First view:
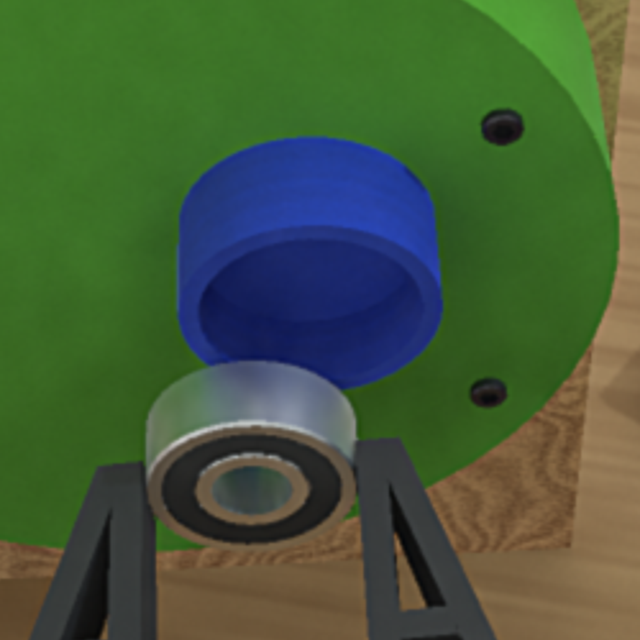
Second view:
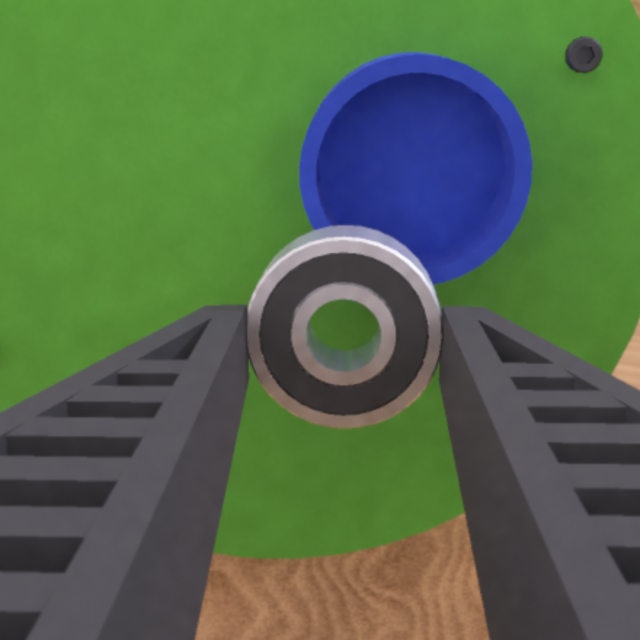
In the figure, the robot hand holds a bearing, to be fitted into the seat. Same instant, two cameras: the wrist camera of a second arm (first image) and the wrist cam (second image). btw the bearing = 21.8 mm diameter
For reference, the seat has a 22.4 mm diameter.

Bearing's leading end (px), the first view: [252, 428]
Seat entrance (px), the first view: [311, 313]
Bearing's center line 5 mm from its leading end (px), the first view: [252, 466]
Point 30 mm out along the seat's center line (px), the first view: [322, 566]
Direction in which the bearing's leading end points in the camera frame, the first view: [-0.08, -0.73, 0.67]
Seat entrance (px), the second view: [414, 174]
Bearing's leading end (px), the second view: [345, 316]
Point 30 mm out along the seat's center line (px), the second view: [437, 228]
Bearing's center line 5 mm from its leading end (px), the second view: [344, 328]
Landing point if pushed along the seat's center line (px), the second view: [345, 313]
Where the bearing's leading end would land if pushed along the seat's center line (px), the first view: [251, 419]
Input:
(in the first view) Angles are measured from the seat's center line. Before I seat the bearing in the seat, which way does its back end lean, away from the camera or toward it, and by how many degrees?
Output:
Toward the camera, by 2 degrees.
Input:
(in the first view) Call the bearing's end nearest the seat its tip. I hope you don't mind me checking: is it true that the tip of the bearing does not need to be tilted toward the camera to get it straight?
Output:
No
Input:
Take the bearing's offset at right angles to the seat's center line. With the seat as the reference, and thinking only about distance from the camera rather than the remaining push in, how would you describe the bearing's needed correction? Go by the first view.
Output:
Closer to the camera
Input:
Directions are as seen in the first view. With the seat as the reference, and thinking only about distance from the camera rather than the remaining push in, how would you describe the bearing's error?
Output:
Further from the camera than the target
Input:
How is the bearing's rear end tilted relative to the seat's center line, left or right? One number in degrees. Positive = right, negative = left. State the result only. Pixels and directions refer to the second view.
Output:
-1
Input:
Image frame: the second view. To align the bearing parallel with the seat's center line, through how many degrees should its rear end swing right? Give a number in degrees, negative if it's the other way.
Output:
1
